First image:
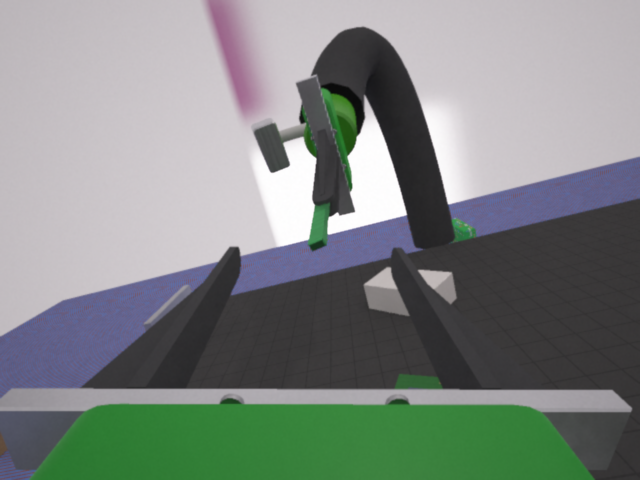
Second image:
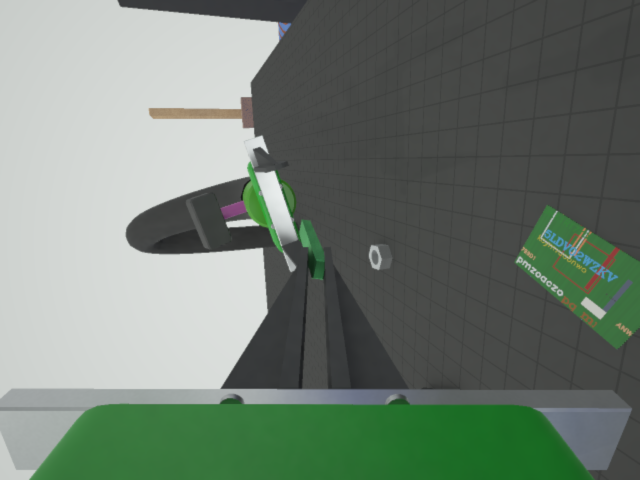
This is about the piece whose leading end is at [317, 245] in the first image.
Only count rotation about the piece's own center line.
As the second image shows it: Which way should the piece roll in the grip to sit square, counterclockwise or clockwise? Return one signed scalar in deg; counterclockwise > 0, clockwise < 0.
10
